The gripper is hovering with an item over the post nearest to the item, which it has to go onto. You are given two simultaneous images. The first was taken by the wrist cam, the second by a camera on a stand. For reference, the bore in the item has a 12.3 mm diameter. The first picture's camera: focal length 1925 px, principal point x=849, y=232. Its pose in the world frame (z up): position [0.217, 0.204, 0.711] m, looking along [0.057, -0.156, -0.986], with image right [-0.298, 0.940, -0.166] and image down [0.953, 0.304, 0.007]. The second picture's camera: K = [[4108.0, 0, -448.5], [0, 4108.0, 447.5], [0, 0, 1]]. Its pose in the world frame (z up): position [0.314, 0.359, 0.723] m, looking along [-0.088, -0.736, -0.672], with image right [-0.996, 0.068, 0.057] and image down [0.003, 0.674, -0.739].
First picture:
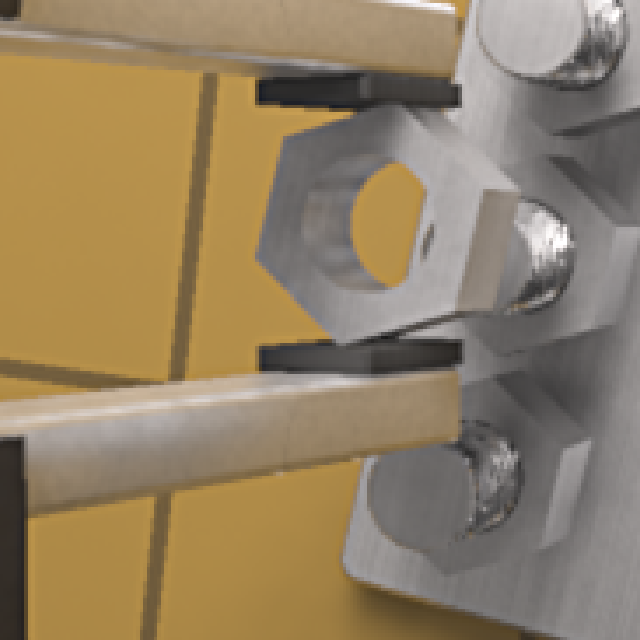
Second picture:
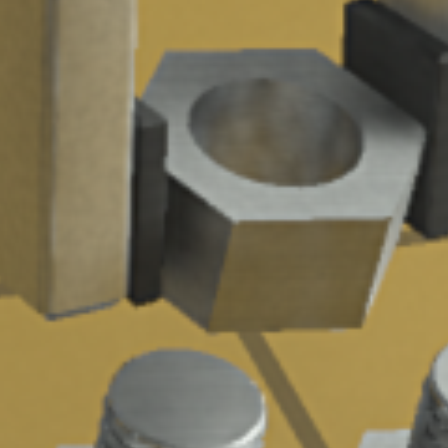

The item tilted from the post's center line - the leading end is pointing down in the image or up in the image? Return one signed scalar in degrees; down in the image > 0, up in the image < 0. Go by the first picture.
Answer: +1
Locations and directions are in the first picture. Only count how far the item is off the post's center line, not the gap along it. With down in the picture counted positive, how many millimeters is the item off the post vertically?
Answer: -3.4 mm
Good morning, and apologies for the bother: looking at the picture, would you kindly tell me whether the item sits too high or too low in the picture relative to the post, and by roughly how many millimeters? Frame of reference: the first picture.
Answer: Too high, by 3.4 mm
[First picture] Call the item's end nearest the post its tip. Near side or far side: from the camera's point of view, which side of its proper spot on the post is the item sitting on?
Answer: Far side
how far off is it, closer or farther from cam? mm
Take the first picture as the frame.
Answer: farther, 1.3 mm
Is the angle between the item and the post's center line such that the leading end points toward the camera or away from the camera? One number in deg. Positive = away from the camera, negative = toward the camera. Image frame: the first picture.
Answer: 0
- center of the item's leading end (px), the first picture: x=413, y=225
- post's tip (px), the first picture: x=474, y=258
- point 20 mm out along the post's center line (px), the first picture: x=394, y=263
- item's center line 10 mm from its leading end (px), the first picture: x=368, y=223
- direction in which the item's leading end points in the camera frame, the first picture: [0.17, 0.01, 0.99]
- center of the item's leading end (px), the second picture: x=247, y=246
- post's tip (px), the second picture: x=188, y=397
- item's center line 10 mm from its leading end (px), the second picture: x=275, y=134
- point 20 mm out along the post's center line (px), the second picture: x=234, y=182
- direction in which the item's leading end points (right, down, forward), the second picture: [-0.08, 0.74, 0.66]
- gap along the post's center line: 12.3 mm
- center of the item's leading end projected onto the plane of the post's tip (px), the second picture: x=219, y=376
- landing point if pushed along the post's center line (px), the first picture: x=461, y=225
